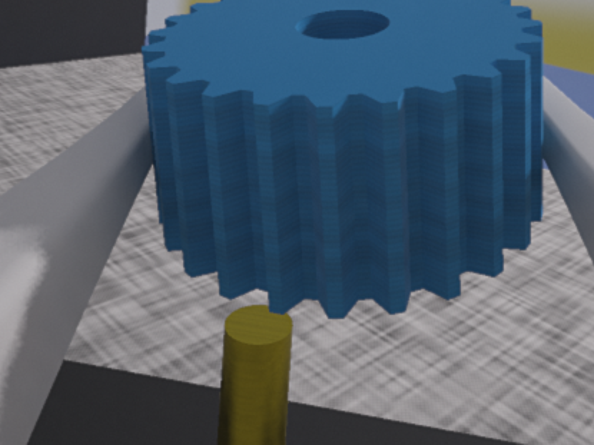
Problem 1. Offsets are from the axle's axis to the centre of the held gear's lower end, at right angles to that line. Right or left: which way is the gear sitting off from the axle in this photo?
right
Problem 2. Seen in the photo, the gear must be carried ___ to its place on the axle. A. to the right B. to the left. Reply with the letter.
B
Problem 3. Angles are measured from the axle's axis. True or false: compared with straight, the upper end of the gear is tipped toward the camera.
True
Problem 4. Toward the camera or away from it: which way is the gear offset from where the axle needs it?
Toward
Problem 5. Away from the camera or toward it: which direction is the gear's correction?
Away from the camera.
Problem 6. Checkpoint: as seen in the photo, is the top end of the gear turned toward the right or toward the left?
left
